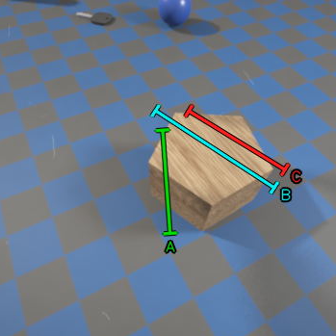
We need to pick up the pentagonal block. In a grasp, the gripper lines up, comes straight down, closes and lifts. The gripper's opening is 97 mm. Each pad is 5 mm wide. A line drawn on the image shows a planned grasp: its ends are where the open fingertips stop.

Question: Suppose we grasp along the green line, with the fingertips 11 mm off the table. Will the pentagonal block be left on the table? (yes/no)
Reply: yes
